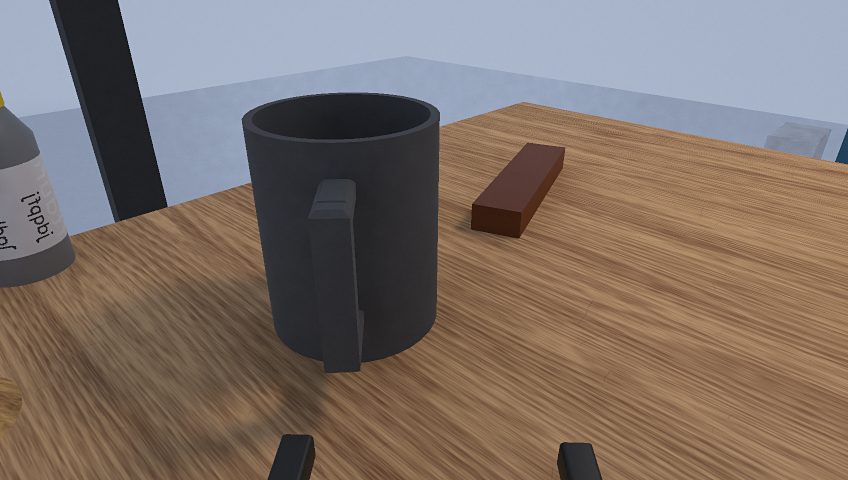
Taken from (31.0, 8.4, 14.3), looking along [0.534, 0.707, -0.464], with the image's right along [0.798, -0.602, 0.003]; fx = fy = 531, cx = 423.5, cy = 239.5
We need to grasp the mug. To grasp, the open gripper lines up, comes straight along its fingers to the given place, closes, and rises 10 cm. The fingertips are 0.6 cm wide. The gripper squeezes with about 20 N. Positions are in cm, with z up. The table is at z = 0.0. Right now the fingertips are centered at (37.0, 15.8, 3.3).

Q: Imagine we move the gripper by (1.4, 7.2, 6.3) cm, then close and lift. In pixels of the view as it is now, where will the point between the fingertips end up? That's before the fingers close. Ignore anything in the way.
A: (328, 134)

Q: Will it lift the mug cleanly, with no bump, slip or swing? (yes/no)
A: no

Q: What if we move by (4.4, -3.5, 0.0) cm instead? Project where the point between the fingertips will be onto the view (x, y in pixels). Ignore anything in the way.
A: (657, 454)

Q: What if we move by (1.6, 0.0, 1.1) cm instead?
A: (483, 391)

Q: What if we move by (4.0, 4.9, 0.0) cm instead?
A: (438, 307)

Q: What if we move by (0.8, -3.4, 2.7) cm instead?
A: (577, 440)
